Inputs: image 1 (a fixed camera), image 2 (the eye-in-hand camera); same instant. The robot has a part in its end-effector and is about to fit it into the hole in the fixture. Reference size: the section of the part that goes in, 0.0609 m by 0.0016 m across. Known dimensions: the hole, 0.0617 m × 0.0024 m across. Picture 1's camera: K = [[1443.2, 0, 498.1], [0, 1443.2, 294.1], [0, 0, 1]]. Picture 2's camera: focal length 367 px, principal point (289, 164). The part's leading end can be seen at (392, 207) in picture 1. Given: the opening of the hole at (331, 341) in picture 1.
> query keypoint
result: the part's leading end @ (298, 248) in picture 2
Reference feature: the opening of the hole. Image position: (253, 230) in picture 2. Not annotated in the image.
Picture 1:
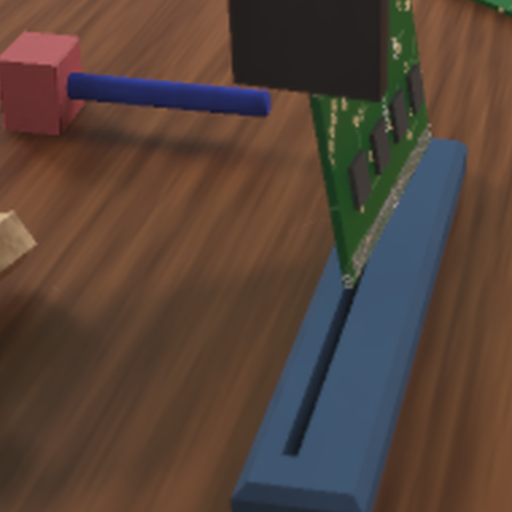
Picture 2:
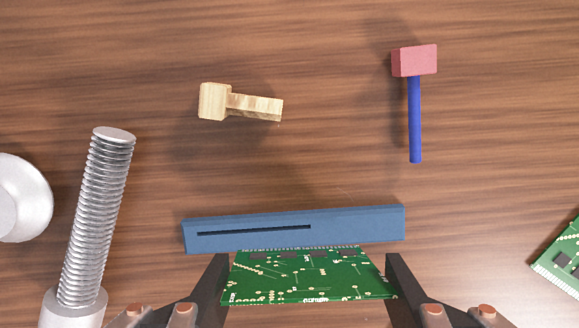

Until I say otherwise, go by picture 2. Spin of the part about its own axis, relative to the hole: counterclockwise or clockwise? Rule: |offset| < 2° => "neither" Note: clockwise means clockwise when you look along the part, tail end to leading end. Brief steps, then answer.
Across its leading end, its midline runs from (239, 251) to (356, 246)
Matched to the hole, that would run from (240, 254) to (356, 243)
So it's rolled about 3° clockwise
Final answer: clockwise
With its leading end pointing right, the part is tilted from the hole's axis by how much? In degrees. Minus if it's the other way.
-2
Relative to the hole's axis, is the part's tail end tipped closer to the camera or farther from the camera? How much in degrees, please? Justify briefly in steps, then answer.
Leading end at (298, 248)
50 mm back along its center line: (307, 287)
If it were straight, that would be at (300, 311)
The difference has a component of 23.6 px closer to the camera
At about 2.37 px/mm, that's 23.6 / 2.37 = 10.0 mm
Its tail end leans asin(10.0 / 50) = 12° that way, so its leading end points farther from the camera
Final answer: closer, 12°
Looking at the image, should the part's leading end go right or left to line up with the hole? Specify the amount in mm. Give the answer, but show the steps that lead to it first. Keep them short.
Leading end at (298, 248), hole at (253, 230)
Gap along the axis ≈ 13.4 mm
Pushed straight in, it lands at (298, 237)
Its miss has a component of 45.0 px right
Scale that way ≈ 1.85 px/mm
Offset = 45.0 / 1.85 = 24.3 mm
Final answer: left, 24.3 mm
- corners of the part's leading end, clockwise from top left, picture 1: (422, 143), (430, 143), (355, 284), (345, 285)
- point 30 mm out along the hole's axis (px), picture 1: (333, 180)
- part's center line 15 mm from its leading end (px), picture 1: (379, 126)
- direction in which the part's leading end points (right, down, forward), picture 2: [-0.04, -0.05, 1.00]
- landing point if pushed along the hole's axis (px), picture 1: (389, 272)
